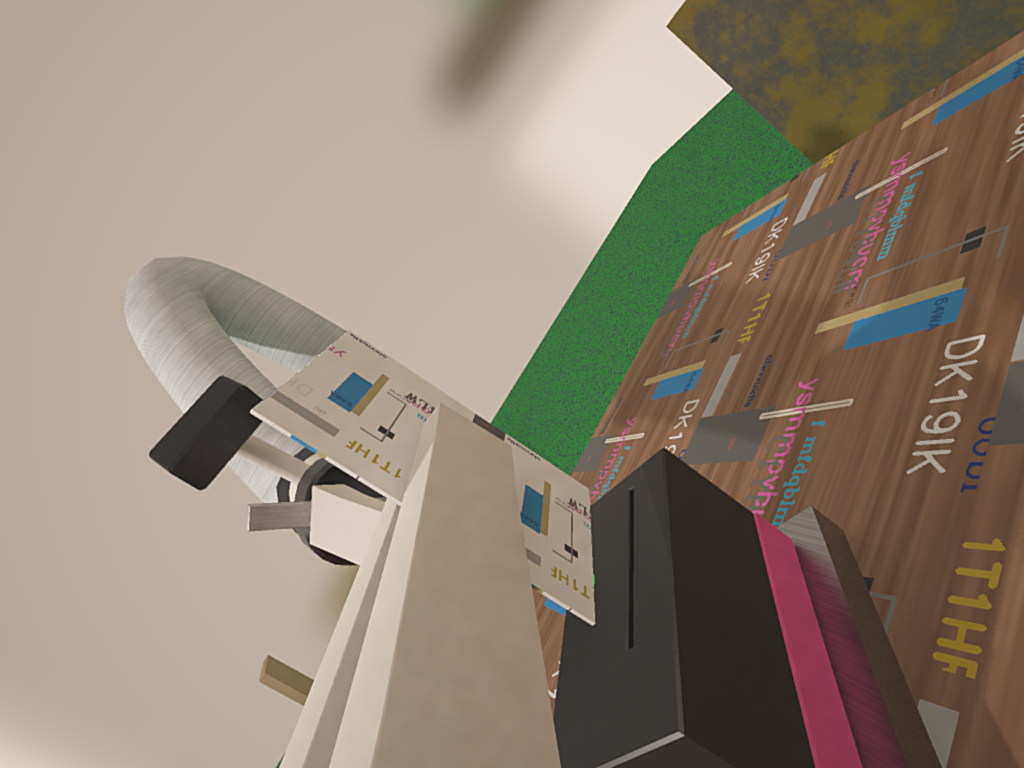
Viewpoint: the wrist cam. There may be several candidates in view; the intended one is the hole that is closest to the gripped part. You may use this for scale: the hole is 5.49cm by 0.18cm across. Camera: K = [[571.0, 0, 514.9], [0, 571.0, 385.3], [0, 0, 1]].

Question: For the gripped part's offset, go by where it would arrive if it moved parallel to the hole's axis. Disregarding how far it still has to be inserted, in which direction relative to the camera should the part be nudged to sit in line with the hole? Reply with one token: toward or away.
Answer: away

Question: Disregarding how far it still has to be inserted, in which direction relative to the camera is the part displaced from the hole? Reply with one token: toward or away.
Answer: toward

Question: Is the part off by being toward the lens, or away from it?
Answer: Toward the lens, 1.2 mm.

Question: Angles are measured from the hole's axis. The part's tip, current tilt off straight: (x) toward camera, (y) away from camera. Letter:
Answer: x

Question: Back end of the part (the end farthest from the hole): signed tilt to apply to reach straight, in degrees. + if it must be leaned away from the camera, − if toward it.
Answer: -2.7°

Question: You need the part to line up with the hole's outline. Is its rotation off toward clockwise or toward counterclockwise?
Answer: It's off toward counterclockwise.

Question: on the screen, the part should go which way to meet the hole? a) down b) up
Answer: b

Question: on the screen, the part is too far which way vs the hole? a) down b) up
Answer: a

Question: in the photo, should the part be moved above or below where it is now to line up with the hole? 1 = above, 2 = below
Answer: 1
